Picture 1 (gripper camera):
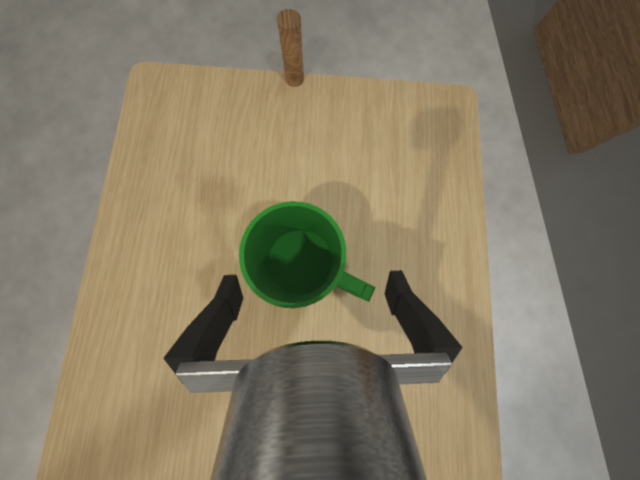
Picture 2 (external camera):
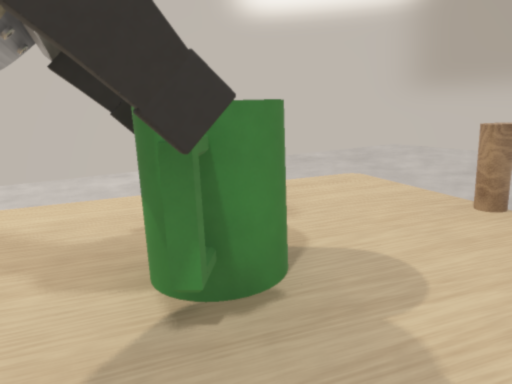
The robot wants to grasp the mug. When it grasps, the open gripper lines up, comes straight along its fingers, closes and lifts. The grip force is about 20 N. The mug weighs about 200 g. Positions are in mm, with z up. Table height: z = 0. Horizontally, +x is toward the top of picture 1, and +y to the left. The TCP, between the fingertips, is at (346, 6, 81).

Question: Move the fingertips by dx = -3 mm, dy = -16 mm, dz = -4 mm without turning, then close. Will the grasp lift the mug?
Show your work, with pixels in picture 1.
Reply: Open fingertips: (264, 290) and (406, 286)
Their height above the table: 76 mm
Way in: a finger hits the mug at (259, 296).
Answer: No

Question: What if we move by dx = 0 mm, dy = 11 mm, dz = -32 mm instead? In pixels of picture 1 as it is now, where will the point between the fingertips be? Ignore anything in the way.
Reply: (300, 283)
